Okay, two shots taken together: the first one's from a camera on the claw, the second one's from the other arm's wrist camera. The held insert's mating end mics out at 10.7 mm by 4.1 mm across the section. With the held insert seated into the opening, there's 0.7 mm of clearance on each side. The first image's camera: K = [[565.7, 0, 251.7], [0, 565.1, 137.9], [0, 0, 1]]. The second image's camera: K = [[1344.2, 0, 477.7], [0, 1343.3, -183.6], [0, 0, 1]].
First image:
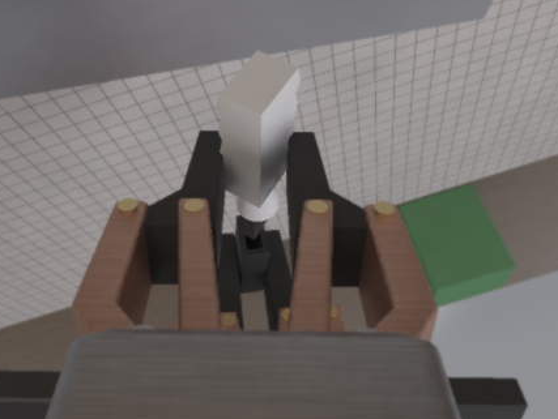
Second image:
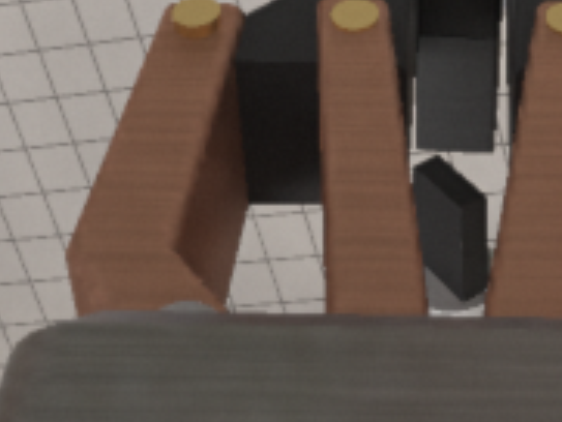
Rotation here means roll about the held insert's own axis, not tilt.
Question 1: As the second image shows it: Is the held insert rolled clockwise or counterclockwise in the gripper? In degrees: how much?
31° counterclockwise
